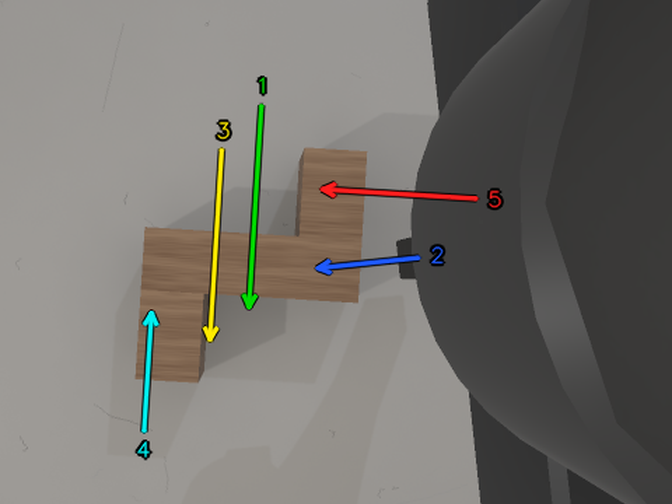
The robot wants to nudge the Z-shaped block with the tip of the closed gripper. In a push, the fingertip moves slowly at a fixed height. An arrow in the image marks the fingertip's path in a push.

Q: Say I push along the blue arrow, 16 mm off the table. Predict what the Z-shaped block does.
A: It slides along with almost no turn.
